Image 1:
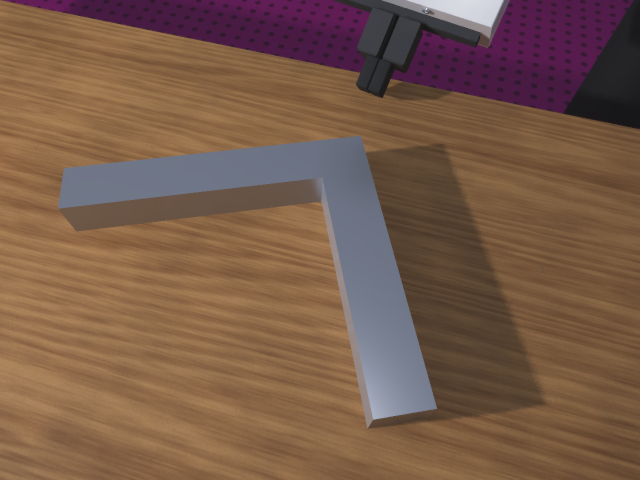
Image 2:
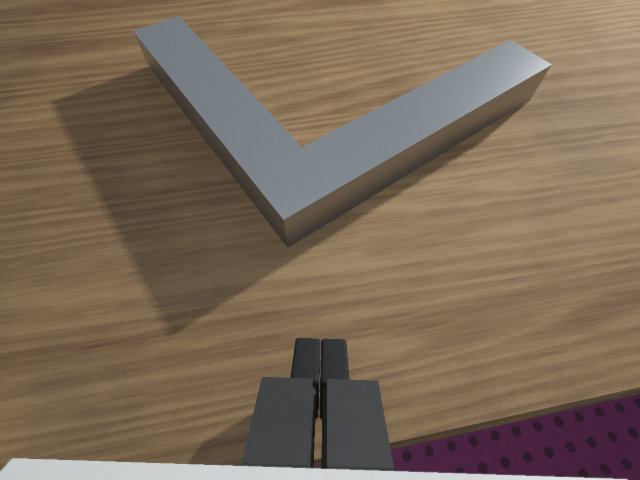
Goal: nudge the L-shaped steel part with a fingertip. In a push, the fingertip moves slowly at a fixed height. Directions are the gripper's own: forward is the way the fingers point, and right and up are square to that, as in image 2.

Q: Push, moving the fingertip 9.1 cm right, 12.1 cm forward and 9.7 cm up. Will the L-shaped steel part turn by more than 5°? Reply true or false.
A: true

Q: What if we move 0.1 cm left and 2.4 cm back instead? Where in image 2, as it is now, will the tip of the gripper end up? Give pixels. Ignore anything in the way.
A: (316, 414)

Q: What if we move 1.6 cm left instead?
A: (274, 354)

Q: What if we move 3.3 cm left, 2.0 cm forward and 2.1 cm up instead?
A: (235, 272)

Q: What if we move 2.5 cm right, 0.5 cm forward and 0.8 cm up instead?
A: (393, 329)
